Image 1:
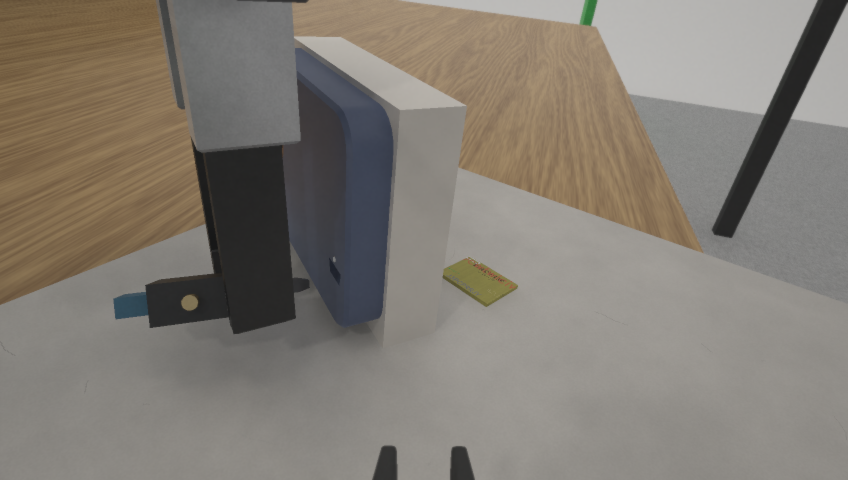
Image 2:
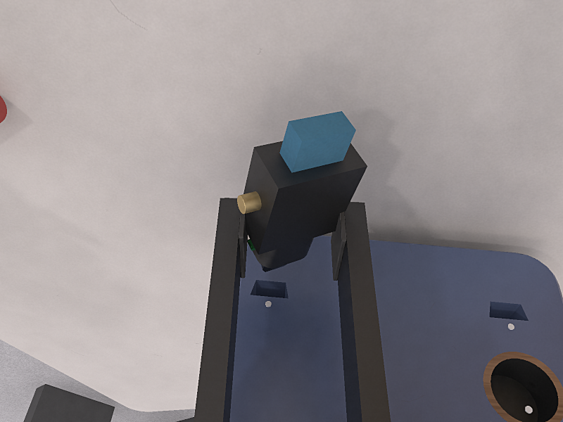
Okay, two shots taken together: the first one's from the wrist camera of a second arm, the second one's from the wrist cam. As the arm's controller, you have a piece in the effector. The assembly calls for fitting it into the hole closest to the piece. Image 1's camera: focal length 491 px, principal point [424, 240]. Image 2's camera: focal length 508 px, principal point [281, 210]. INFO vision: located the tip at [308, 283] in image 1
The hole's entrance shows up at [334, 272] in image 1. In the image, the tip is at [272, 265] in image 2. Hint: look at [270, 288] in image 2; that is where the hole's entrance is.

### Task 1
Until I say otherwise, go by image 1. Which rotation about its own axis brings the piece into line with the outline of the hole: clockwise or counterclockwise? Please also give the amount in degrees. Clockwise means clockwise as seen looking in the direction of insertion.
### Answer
Clockwise, 31°

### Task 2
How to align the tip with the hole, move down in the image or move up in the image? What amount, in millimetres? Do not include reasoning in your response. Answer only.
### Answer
Up, 2.0 mm

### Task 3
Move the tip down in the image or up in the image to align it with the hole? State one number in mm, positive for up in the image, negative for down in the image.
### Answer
2.0
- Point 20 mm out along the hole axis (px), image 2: [271, 255]

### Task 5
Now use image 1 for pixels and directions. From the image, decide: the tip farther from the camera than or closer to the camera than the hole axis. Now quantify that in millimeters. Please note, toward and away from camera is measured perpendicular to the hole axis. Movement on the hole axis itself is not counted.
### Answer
Farther, 2.1 mm

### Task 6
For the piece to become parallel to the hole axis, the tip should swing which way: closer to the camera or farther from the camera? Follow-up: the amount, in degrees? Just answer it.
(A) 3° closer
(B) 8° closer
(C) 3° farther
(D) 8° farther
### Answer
D

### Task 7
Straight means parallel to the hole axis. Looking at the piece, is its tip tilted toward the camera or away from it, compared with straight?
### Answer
toward

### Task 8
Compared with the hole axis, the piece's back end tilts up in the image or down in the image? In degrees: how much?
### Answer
Up, 6°

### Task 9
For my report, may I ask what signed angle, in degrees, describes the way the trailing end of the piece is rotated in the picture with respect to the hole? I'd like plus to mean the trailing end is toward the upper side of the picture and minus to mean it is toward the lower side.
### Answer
+6°
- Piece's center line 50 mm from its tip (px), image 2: [311, 158]
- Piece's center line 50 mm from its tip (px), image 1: [157, 301]
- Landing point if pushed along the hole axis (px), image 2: [272, 281]
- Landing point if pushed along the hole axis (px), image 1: [334, 277]

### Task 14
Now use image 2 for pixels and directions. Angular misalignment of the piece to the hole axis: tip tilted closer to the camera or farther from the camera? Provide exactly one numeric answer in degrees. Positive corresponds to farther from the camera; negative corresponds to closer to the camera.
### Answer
0
